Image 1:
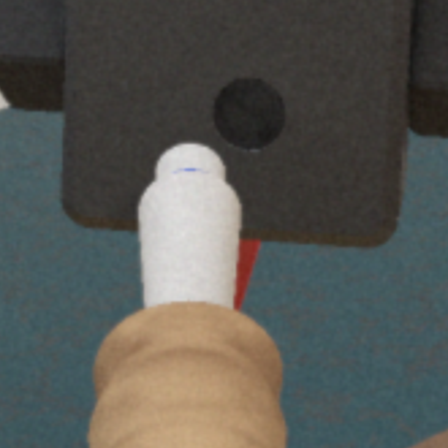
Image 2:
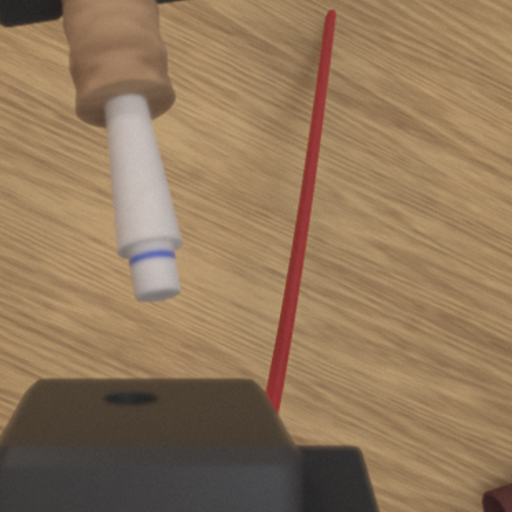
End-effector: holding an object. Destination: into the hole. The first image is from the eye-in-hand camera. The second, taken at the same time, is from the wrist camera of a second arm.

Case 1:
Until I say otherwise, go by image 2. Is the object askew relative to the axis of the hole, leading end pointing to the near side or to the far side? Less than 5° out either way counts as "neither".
Near side

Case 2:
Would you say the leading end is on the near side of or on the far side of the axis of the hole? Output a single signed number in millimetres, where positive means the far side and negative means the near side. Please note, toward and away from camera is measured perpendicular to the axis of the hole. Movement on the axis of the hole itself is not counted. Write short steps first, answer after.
Leading end at (158, 295), hole at (131, 398)
Gap along the axis ≈ 11.2 mm
Pushed straight in, it lands at (158, 391)
Its miss has a component of 6.4 px to the far side
Scale that way ≈ 2.12 px/mm
Offset = 6.4 / 2.12 = 3.0 mm
Answer: 3.0

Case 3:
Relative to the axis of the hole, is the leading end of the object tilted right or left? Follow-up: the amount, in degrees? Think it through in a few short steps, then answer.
Leading end at (158, 295)
30 mm back along its center line: (119, 68)
If it were straight, that would be at (158, 33)
The difference has a component of 39.4 px left
At about 8.34 px/mm, that's 39.4 / 8.34 = 4.7 mm
Its tail end leans asin(4.7 / 30) = 9° that way, so its leading end points right
Answer: Right, 9°
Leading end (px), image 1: (190, 171)
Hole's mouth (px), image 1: (248, 114)
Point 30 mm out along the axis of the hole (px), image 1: (192, 181)
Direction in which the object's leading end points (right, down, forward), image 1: [-0.03, -0.51, 0.86]
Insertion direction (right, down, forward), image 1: [0.12, -0.14, 0.98]
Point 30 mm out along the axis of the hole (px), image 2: (130, 130)
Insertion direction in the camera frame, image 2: [0.00, 1.00, 0.04]
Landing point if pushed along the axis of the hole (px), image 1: (211, 147)

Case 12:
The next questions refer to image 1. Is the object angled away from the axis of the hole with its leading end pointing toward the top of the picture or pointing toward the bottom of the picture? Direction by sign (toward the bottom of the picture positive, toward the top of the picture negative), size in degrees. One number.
-23

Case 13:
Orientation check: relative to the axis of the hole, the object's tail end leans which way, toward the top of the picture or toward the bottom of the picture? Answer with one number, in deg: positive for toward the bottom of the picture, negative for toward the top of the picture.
23
